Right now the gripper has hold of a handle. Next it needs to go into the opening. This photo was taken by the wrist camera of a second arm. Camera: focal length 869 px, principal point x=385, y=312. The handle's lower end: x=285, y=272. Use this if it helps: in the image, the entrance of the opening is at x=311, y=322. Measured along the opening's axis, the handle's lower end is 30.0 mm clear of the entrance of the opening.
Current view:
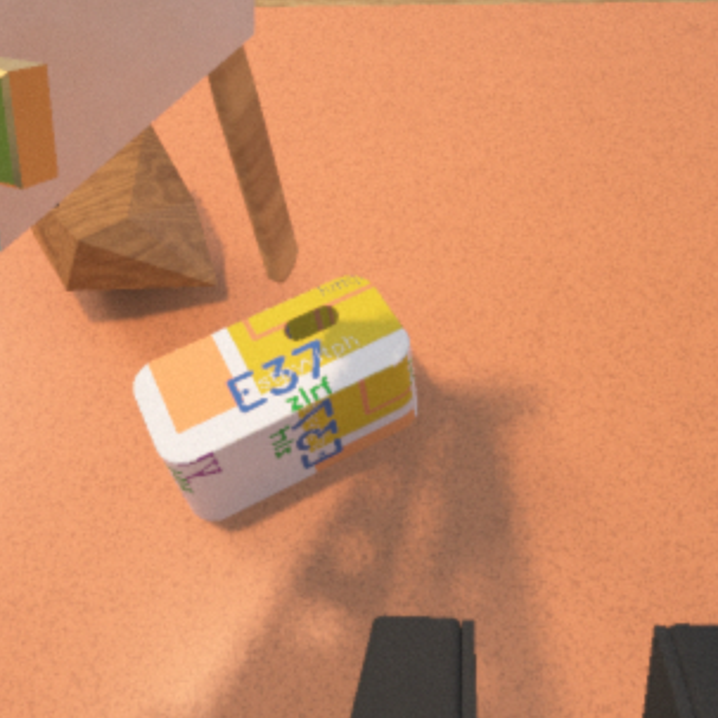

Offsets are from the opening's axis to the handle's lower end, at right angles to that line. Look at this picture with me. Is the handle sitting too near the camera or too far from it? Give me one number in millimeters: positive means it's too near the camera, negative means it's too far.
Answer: +4.8 mm
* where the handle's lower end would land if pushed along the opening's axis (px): x=303, y=337
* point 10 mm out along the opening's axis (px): x=306, y=302
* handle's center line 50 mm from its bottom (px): x=244, y=128

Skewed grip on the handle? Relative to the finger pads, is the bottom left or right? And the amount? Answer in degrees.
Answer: 0.0°

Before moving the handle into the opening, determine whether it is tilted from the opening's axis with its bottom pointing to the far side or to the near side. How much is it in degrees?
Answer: near side, 1.9°

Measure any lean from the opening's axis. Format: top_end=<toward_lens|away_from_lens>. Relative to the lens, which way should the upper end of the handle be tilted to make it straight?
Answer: top_end=toward_lens
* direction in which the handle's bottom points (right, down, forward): [0.11, 0.65, 0.75]

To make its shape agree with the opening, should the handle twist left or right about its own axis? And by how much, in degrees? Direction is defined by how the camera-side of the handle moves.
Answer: left, 41.5°
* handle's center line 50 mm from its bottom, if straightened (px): x=247, y=132
